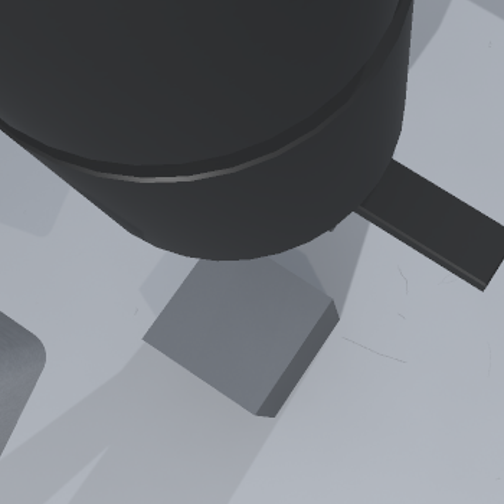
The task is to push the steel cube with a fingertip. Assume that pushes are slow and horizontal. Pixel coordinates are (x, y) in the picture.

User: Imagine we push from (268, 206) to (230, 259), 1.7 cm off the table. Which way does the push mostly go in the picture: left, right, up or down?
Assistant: down

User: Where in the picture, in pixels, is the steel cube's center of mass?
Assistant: (249, 328)

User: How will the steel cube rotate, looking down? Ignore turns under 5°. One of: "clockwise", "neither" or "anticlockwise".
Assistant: anticlockwise
